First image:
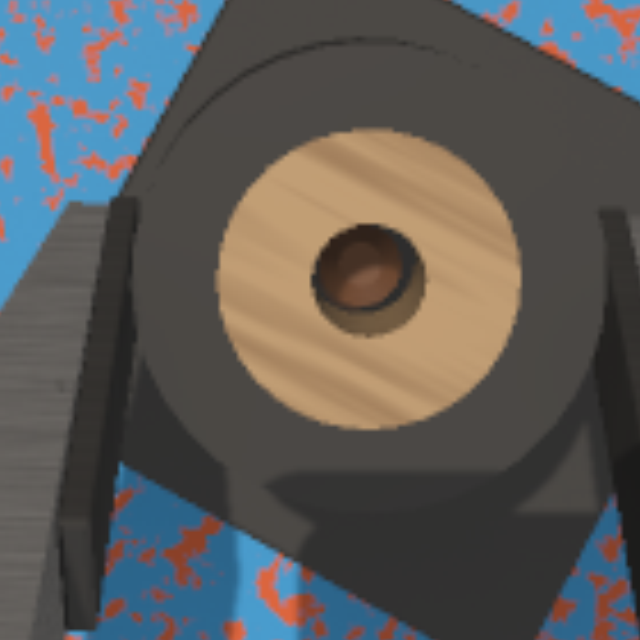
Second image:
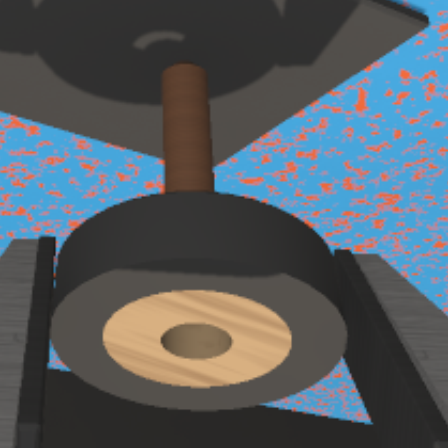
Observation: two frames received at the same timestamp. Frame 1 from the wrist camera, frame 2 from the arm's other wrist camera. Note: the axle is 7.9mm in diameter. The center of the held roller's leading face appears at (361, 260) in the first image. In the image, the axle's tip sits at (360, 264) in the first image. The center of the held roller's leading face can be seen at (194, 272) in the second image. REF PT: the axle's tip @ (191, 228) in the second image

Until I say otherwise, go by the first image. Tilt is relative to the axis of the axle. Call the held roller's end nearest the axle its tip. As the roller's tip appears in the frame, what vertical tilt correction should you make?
Tip tilted down

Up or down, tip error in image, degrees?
Up 11°

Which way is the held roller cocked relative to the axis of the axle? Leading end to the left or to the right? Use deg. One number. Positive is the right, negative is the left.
-2
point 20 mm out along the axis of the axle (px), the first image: (368, 256)
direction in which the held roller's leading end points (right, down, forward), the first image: [0.01, -0.10, 1.00]
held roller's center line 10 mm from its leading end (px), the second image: (196, 337)
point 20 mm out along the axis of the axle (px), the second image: (197, 369)
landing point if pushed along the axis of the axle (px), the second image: (192, 229)
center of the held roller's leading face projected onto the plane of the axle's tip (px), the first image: (359, 263)
